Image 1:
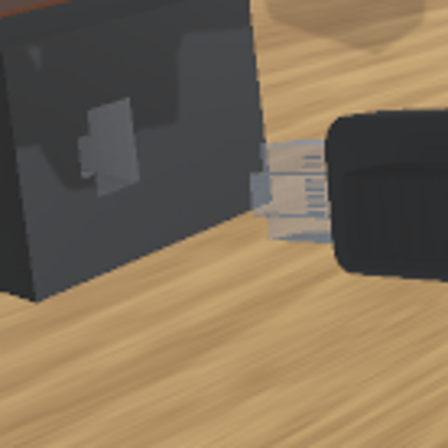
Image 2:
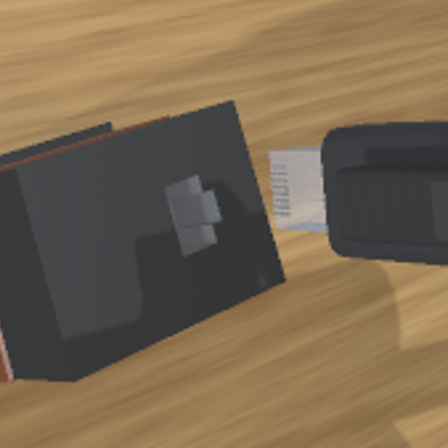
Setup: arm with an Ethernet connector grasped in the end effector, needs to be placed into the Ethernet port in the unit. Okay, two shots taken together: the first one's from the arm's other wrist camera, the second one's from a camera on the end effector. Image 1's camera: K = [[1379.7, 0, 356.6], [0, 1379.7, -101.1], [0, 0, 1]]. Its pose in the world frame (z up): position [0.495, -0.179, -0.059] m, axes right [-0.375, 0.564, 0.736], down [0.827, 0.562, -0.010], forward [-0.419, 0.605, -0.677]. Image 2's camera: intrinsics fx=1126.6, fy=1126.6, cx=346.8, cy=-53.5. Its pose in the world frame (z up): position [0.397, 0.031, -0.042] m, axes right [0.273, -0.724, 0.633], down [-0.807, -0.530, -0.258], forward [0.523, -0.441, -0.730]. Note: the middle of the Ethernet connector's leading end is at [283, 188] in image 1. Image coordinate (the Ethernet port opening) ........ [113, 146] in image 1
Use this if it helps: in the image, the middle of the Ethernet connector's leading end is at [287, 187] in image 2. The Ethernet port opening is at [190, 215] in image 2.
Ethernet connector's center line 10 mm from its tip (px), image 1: [337, 189]
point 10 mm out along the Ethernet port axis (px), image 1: [159, 155]
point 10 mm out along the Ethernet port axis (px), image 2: [222, 210]
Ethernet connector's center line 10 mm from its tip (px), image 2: [331, 188]
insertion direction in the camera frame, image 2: [-0.63, 0.26, 0.73]
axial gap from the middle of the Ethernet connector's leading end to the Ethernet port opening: 32 mm
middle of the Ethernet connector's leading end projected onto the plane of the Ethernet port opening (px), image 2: [178, 205]
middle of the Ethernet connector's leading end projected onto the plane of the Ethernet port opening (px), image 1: [125, 158]

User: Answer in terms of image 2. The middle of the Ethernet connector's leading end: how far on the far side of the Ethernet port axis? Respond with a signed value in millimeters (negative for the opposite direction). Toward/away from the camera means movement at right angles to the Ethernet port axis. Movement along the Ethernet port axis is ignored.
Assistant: -2

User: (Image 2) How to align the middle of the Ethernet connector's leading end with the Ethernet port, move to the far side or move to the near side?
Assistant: far side

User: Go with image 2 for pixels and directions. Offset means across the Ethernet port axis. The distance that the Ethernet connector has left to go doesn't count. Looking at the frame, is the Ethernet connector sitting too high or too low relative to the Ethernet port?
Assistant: Too high

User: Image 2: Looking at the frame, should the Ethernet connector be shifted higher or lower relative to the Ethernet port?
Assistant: Lower

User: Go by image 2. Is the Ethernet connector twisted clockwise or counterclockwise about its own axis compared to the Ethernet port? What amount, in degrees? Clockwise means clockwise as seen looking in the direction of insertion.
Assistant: 9° clockwise

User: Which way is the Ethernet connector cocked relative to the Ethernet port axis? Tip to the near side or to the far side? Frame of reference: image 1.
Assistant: far side
